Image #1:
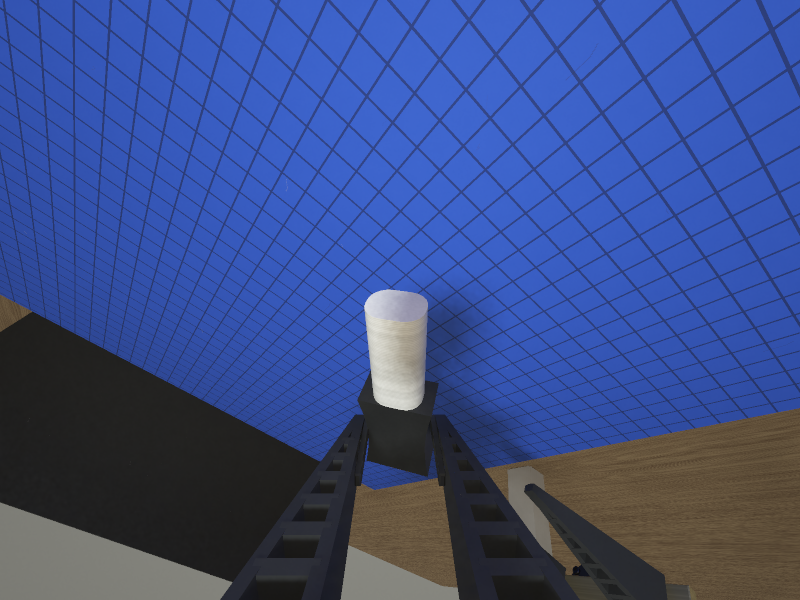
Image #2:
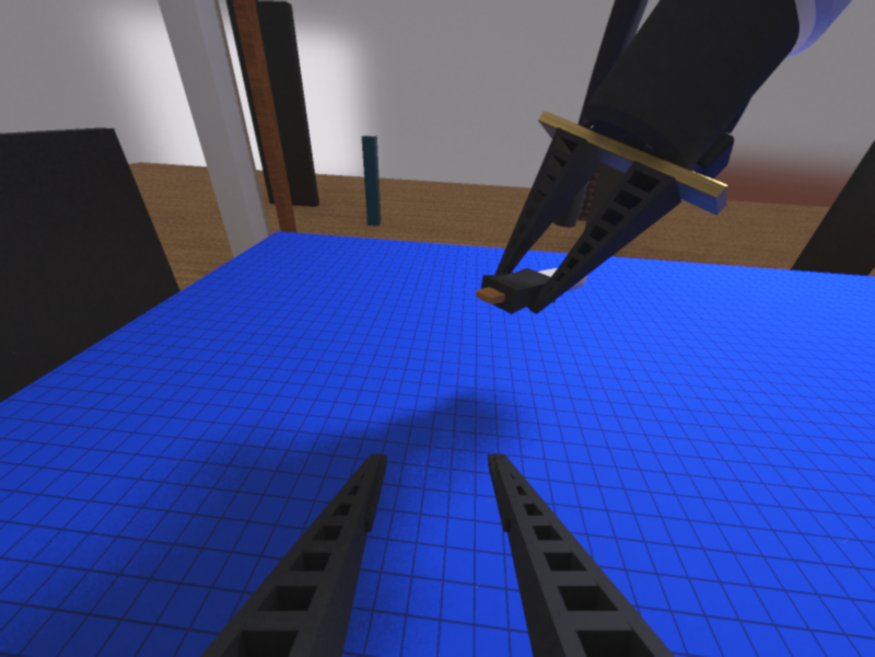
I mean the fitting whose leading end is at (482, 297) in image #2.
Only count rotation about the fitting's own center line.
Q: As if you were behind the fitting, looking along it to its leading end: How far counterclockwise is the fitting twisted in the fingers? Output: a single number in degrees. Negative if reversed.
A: -15

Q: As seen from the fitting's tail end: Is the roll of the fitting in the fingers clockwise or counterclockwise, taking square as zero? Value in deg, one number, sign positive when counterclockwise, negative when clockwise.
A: -15

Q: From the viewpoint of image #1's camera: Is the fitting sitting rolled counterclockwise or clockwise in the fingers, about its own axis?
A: clockwise

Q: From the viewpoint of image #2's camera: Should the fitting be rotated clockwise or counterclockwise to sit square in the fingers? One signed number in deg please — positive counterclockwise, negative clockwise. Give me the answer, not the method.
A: -15

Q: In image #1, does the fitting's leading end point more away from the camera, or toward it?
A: away
